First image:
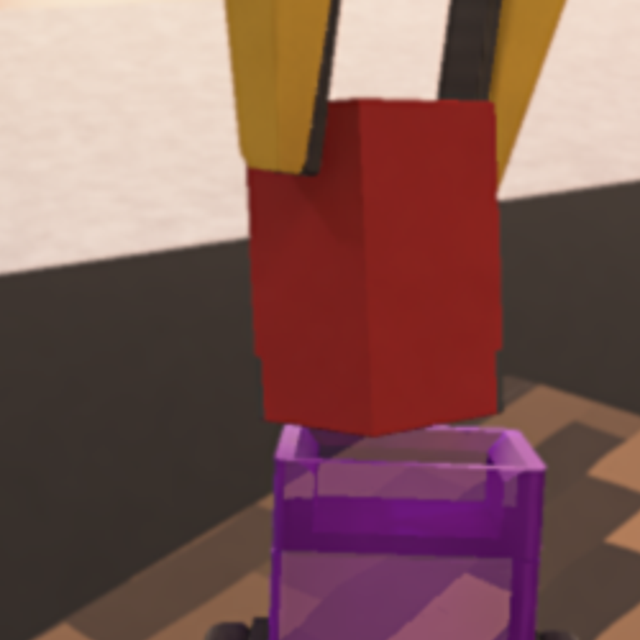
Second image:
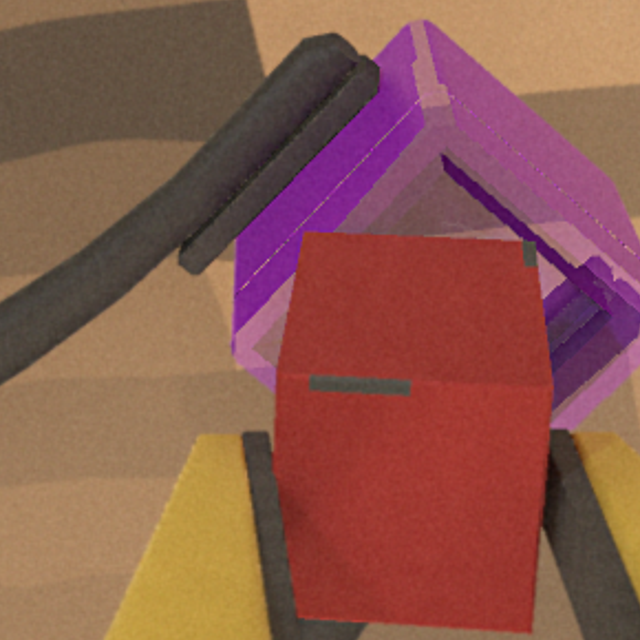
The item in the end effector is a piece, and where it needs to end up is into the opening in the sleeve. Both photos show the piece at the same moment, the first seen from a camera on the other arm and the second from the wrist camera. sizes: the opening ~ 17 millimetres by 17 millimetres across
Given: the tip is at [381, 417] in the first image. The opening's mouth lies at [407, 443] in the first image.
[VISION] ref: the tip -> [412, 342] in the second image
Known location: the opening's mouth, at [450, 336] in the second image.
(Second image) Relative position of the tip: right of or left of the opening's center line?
left
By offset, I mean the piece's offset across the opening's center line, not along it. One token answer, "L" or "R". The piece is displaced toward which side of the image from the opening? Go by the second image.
L
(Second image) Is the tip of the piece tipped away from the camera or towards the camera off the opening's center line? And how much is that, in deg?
away, 4 degrees
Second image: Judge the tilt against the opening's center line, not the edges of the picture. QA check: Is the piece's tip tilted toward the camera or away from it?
The tip is tilted 4° away from the camera.
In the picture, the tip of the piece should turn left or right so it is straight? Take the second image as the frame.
left
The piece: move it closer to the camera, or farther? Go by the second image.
Farther
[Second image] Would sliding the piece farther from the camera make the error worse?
No
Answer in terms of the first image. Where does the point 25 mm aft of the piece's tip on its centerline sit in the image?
[370, 146]
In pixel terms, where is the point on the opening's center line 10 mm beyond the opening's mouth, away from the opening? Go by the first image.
[413, 338]
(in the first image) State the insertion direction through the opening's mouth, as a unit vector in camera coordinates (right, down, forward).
[-0.06, 0.99, 0.13]
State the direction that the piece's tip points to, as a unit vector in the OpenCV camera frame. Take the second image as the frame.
[0.16, -0.37, 0.91]
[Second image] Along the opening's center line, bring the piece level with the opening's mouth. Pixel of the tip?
[410, 328]
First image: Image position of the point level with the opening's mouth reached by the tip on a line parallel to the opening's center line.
[380, 444]
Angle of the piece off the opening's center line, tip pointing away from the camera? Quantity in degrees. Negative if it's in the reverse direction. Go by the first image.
1
